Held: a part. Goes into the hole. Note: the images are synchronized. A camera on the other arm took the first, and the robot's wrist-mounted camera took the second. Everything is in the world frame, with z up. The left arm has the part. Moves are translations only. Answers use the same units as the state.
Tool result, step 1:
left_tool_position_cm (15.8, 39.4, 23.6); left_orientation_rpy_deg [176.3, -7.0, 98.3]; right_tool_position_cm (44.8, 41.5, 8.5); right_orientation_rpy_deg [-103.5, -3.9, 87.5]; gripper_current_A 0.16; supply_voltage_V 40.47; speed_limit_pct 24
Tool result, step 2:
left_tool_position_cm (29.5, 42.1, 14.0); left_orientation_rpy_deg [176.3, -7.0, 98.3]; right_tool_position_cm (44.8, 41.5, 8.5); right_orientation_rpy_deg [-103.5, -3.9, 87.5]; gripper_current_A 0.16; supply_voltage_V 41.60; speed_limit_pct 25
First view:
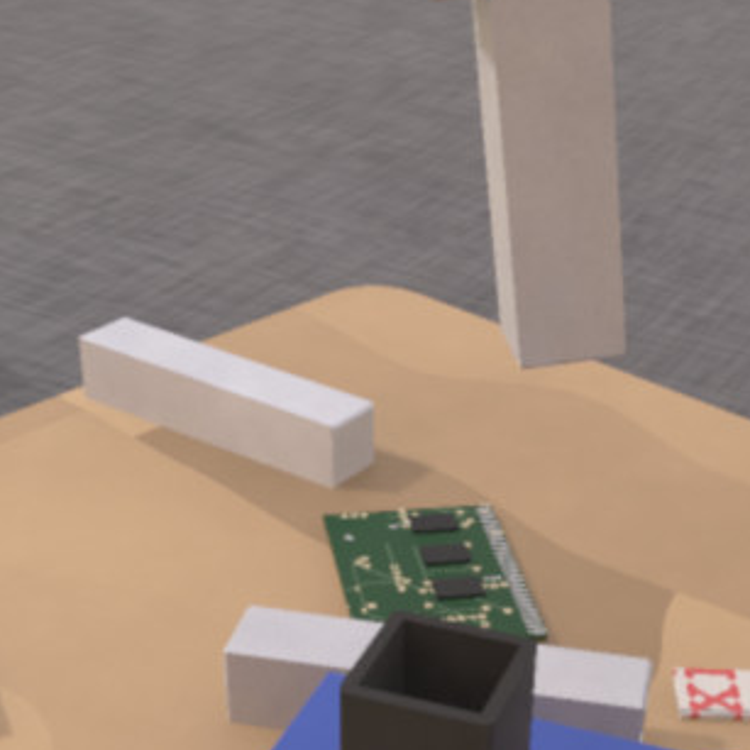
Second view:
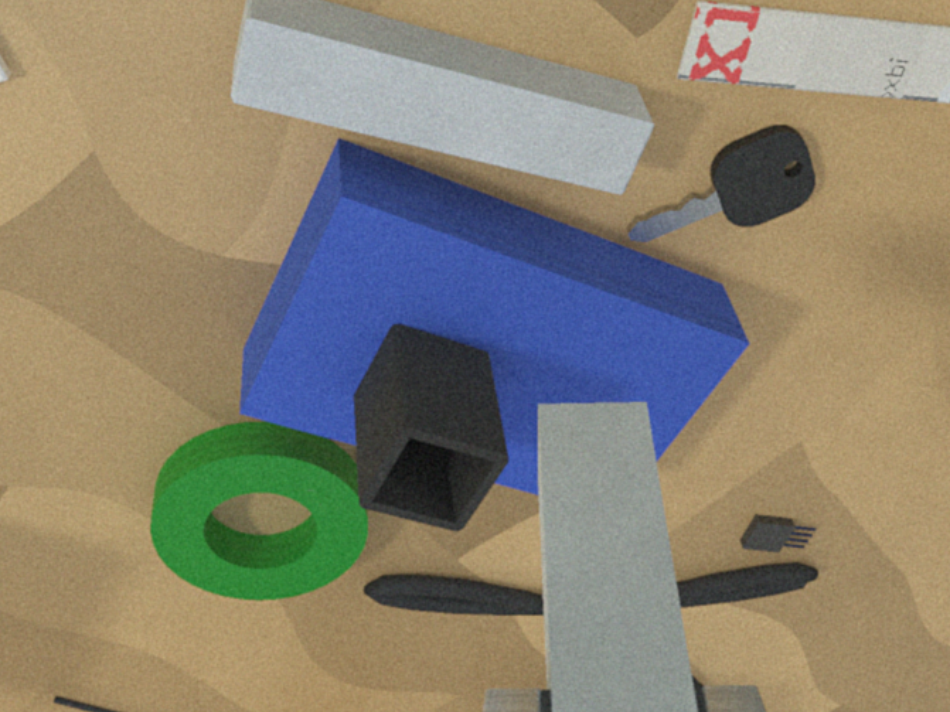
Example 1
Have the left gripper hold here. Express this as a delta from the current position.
(0.0, 0.0, 0.0)

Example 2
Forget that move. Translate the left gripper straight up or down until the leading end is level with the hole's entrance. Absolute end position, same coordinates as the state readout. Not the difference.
(29.5, 42.1, 10.8)
